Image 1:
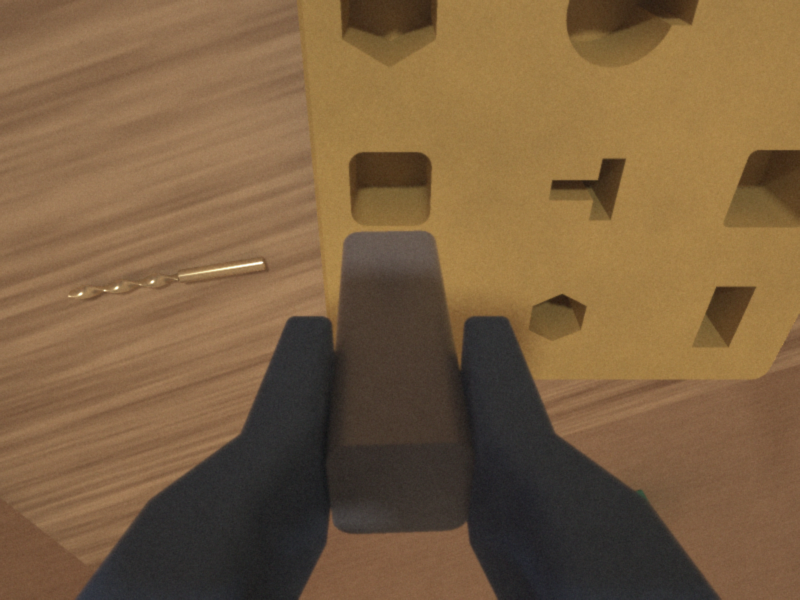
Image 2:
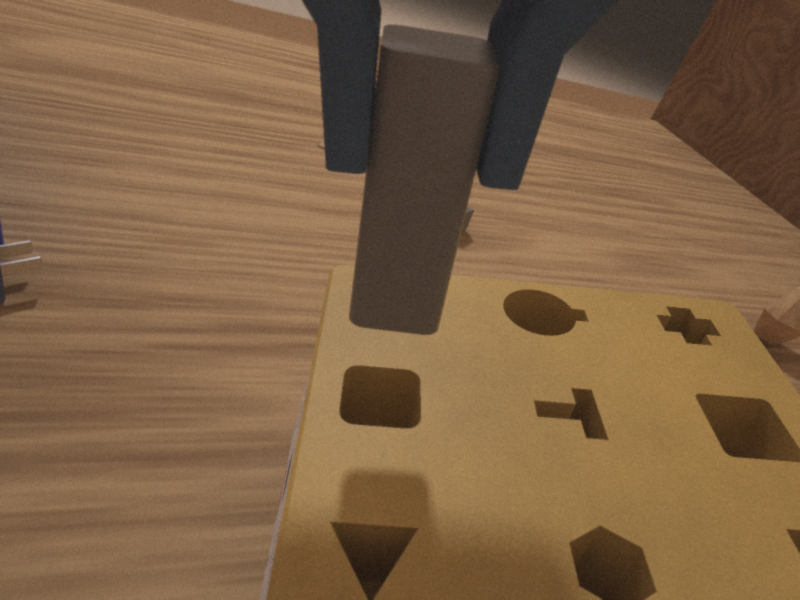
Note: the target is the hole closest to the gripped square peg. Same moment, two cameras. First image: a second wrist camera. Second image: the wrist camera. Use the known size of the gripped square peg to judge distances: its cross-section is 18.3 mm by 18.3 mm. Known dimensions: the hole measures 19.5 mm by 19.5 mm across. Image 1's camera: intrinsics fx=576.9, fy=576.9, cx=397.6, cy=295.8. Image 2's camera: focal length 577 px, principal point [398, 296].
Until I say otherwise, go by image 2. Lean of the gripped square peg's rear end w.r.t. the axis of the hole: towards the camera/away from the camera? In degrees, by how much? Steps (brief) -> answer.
If it were straight, the gripped square peg would be seen about 52° from end-on
It's seen about 54° from end-on
Its rear end leans 54 - 52 = 2° away from the camera, so its tip points towards the camera
Answer: 2 degrees away
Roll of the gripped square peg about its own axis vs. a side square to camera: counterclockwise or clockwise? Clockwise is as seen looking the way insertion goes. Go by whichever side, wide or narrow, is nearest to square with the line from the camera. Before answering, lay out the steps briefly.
Across its tip, its midline runs from [351, 298] to [437, 309]
Square to the camera, that would run from [351, 296] to [437, 311]
So it's rolled about 5° counterclockwise
Answer: Counterclockwise
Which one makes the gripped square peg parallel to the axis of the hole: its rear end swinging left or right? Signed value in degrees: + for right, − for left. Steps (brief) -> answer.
Tip at [394, 303]
50 mm back along its center line: [437, 54]
If it were straight, that would be at [426, 55]
The difference has a component of 11.7 px right
At about 6.32 px/mm, that's 11.7 / 6.32 = 1.9 mm
Its rear end leans asin(1.9 / 50) = 2° that way, so its tip points left
Answer: -2
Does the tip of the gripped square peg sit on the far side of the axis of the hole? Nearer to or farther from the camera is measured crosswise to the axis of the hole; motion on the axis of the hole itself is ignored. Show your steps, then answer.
Image 2: tip at [394, 303], hole at [381, 395]
Image 1: tip at [390, 271], hole at [390, 190]
Let g be the gap along the axis, d the offset away from image 2's camera, and s the offset to the right in image 2
s ≈ 0.4 mm
In image 2 it looks 19.1 mm out along the axis: 0.68 g + 0.73 d = 19.1
In image 1 it looks 16.0 mm out along the axis: 0.45 g - 0.9 d + 0.02 s = 16.0
Solving: g = 30.7 mm, d = -2.4 mm
Answer: No
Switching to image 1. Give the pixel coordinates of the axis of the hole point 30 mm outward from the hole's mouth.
[388, 258]
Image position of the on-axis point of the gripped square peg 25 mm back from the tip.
[394, 353]
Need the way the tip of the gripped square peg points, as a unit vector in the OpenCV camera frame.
[-0.04, -0.58, 0.81]
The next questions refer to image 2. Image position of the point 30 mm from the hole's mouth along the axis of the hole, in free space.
[393, 299]
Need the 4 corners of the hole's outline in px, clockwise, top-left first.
[345, 364], [420, 370], [421, 430], [337, 423]
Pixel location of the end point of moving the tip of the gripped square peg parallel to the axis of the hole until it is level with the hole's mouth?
[381, 403]
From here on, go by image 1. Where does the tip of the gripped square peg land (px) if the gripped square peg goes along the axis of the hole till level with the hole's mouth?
[391, 199]
